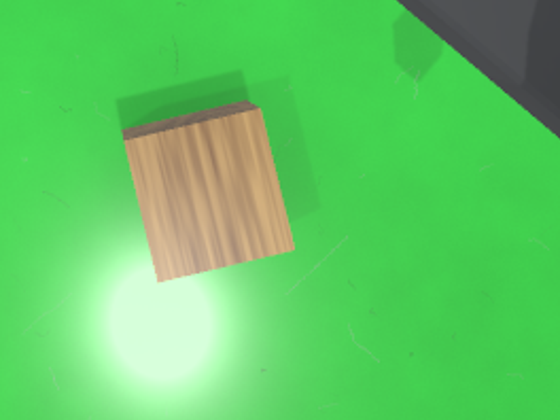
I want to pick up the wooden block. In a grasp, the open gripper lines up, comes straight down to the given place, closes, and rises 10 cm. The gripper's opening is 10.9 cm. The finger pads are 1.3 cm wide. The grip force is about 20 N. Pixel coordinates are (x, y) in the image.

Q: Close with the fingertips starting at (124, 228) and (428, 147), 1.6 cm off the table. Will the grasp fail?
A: No.
